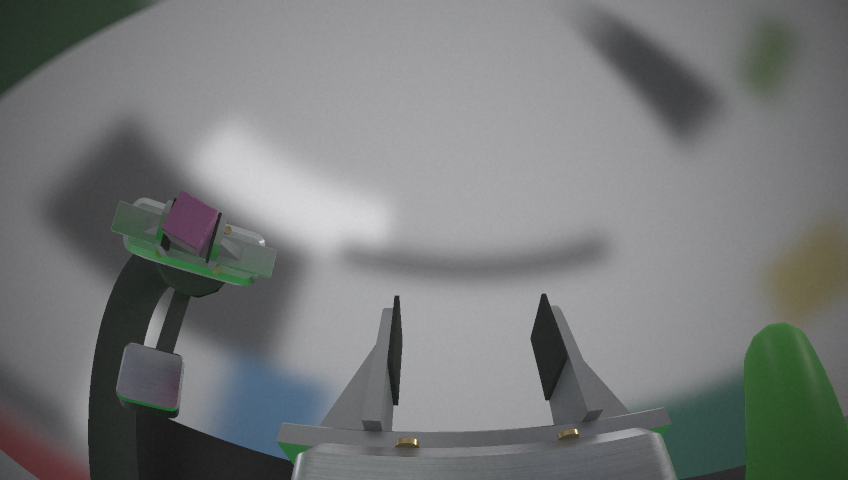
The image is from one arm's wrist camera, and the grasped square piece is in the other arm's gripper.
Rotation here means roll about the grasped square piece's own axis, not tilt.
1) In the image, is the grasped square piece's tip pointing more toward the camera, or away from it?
Toward
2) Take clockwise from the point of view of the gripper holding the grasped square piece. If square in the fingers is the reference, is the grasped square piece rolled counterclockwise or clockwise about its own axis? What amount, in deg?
Counterclockwise, 12 degrees
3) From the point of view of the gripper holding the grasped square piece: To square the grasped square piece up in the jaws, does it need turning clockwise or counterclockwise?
Clockwise
